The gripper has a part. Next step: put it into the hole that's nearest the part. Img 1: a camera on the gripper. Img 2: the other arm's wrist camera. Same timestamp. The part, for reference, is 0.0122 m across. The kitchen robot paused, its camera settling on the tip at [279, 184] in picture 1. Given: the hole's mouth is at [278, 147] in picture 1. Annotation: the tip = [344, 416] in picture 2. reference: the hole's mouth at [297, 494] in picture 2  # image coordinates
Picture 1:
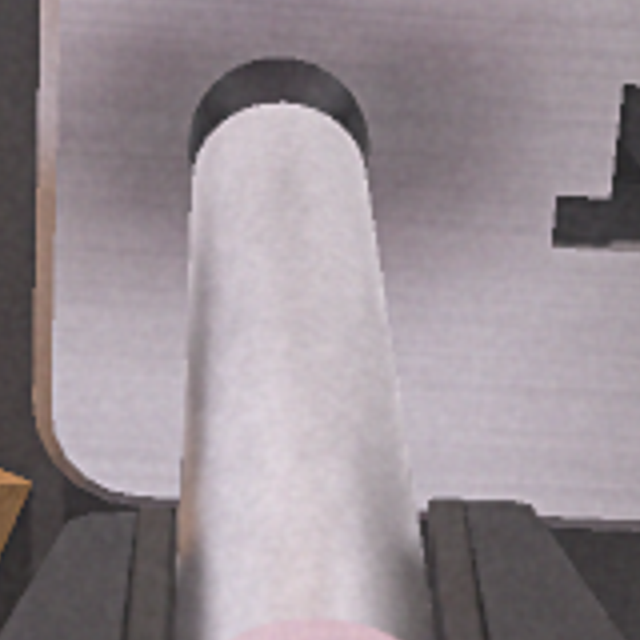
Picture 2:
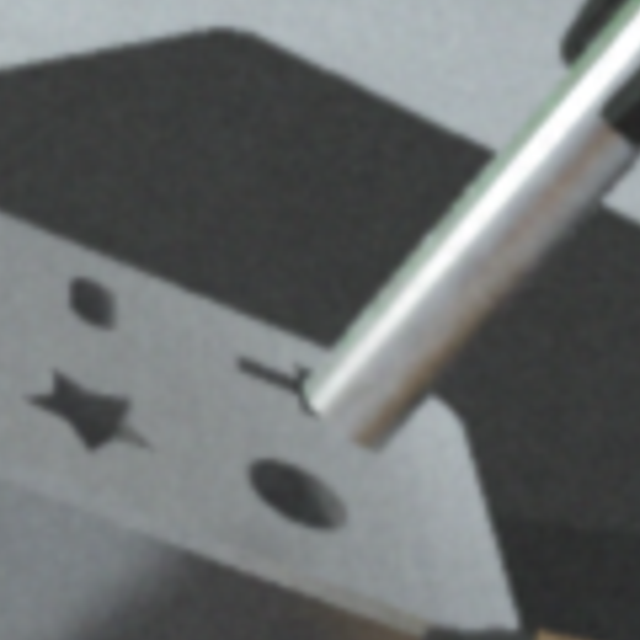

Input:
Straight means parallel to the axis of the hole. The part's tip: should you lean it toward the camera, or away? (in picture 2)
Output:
away

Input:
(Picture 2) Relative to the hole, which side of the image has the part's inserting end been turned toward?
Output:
Left

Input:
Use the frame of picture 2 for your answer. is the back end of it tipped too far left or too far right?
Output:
right
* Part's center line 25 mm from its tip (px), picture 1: [289, 360]
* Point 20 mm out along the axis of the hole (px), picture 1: [279, 212]
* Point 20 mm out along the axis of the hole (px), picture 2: [376, 362]
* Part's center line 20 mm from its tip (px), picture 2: [453, 290]
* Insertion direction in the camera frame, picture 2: [-0.45, 0.77, 0.45]
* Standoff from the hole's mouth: 12.0 mm
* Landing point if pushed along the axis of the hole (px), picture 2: [297, 494]
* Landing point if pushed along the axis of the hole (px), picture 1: [279, 147]

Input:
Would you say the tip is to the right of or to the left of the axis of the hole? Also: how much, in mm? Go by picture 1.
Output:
0.0 mm

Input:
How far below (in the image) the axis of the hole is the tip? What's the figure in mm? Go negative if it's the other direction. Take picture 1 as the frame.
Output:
0.0
